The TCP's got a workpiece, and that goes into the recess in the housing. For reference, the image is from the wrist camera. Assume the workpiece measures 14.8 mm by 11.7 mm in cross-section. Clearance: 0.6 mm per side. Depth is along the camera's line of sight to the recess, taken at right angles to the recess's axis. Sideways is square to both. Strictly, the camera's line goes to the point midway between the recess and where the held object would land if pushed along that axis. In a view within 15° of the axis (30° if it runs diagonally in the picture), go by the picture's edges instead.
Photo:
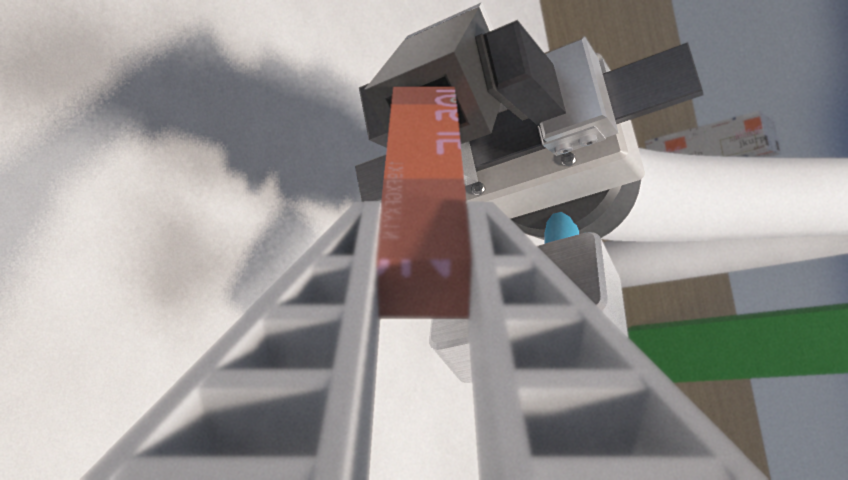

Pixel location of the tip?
[423, 109]
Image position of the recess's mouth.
[427, 111]
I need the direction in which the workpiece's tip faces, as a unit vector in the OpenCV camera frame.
[0.00, -0.56, 0.83]
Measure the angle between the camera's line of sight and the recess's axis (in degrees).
26
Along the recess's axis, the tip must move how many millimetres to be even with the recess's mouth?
2.7 mm
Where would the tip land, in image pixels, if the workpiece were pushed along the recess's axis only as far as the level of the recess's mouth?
[426, 105]
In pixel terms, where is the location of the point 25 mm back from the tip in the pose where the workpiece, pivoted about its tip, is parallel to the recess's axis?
[399, 153]
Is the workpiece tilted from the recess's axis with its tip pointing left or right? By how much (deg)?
11° left
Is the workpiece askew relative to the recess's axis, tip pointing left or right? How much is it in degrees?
11° left
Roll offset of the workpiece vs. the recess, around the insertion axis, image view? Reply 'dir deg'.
cw 26
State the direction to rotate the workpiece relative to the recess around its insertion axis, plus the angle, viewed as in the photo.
counterclockwise, 26°
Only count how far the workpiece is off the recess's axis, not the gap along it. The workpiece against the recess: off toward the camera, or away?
toward the camera
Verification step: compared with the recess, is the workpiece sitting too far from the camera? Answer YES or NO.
NO
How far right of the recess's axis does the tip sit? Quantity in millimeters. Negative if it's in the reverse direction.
-1.0
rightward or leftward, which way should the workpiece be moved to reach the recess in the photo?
rightward
